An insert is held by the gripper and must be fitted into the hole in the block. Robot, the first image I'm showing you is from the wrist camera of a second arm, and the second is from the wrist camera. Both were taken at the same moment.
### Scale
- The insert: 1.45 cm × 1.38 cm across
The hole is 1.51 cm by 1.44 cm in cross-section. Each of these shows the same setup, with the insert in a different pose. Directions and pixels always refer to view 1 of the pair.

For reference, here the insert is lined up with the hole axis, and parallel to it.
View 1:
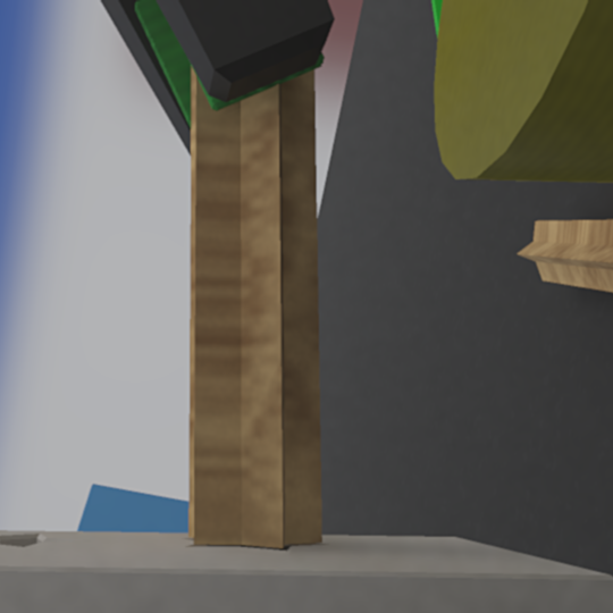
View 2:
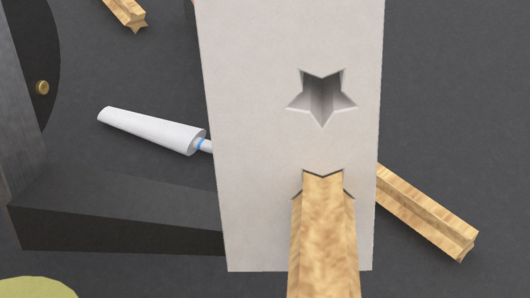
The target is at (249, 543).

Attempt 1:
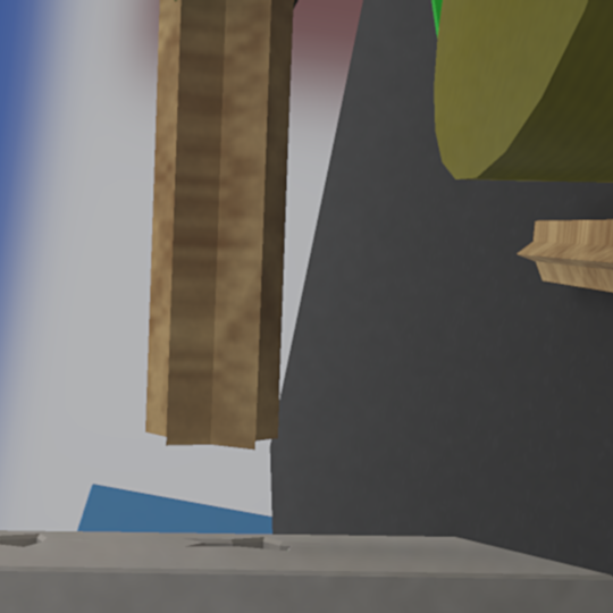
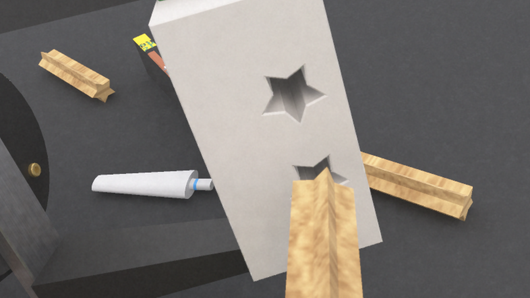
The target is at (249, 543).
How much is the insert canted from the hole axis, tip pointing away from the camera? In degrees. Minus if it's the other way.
+9.9
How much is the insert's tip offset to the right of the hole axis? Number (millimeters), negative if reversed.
-4.1

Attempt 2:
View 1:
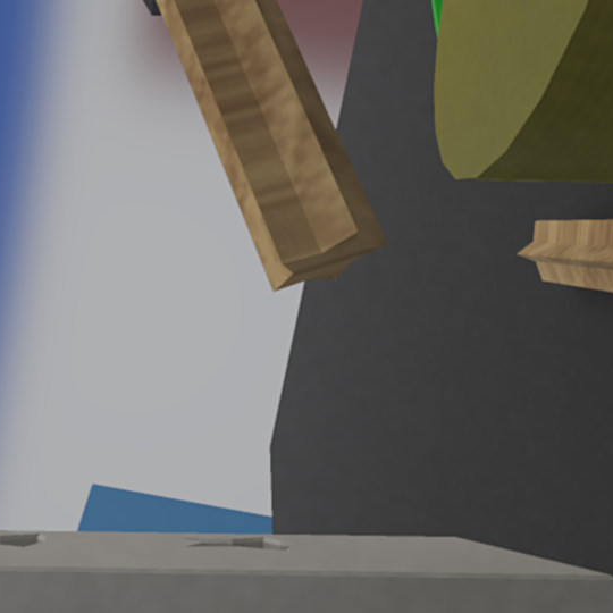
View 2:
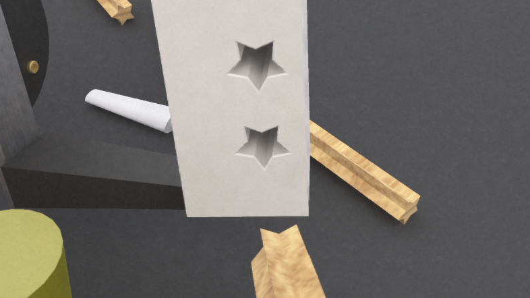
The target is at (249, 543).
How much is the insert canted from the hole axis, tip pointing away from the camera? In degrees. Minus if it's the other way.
-8.0
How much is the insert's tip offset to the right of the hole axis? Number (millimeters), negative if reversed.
+8.8
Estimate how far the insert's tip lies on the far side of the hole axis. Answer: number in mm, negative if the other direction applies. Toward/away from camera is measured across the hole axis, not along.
+7.9

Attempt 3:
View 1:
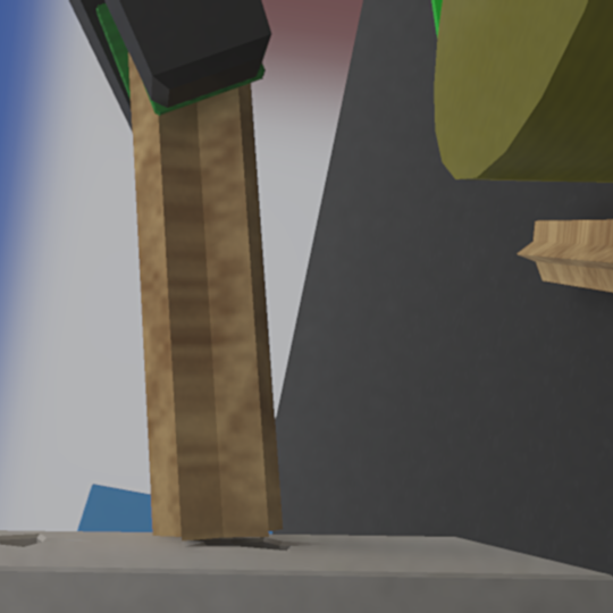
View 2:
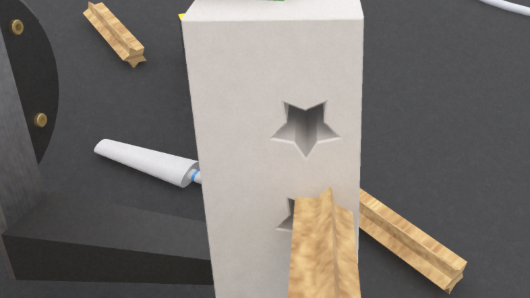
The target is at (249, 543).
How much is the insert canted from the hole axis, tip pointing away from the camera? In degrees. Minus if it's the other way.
+0.4
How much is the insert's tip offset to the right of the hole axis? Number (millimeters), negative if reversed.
-3.2
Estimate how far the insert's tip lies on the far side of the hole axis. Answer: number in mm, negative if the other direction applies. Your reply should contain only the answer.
+3.0

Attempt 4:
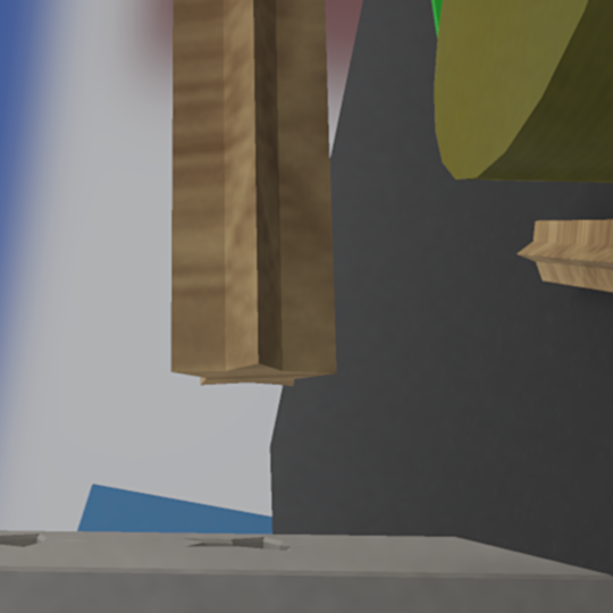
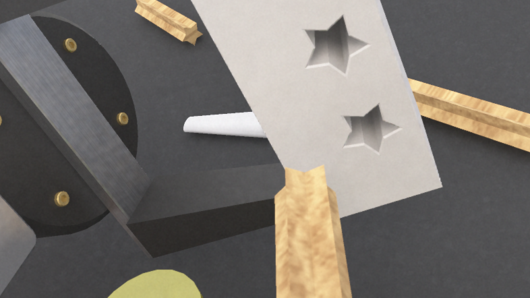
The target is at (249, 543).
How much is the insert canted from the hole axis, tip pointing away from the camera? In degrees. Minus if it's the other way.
-3.3
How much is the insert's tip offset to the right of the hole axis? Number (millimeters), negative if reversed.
+0.2
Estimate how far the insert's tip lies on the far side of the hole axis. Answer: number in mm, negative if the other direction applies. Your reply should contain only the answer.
-17.1

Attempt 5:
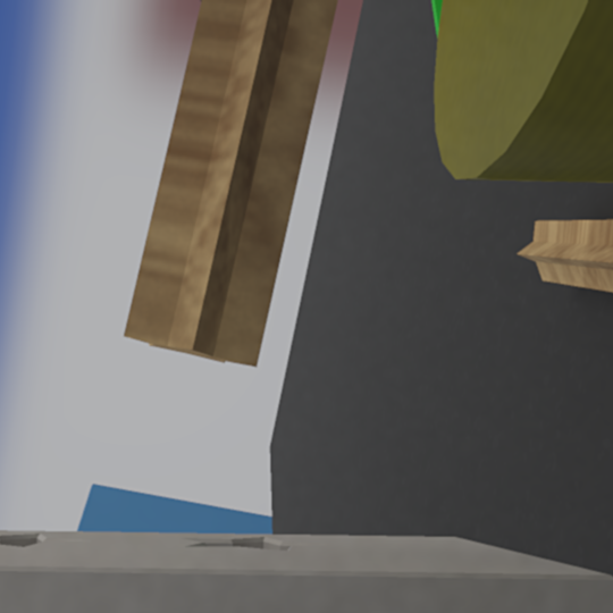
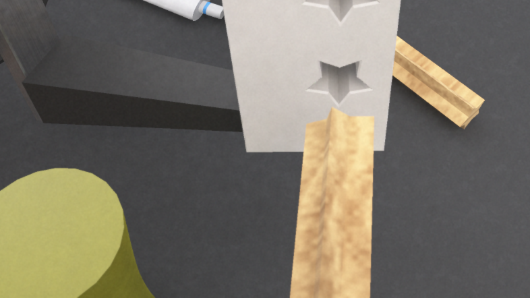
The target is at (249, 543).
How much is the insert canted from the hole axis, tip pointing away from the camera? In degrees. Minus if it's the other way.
+3.4
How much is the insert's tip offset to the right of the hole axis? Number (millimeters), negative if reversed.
-6.5
